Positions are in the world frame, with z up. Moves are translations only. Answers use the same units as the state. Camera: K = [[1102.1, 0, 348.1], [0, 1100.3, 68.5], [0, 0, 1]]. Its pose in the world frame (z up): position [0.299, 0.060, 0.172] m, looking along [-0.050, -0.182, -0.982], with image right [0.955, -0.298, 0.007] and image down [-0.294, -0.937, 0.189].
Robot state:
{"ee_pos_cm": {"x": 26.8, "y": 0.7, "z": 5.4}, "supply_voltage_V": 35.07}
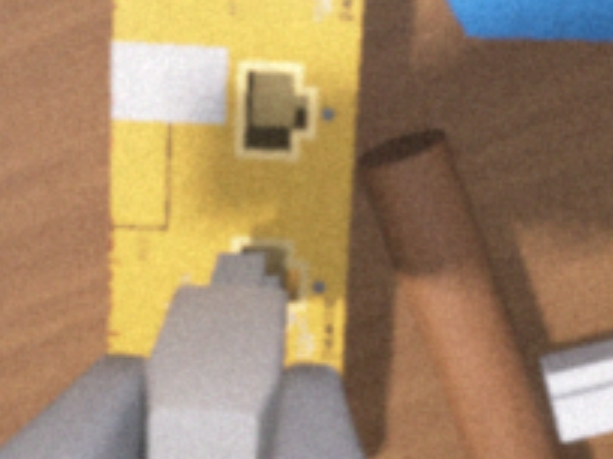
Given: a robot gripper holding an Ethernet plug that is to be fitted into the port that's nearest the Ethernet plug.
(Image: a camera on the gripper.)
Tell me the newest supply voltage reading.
35.07 V

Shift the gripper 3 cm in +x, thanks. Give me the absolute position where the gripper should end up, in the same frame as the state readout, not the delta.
{"x": 29.8, "y": 0.7, "z": 5.4}
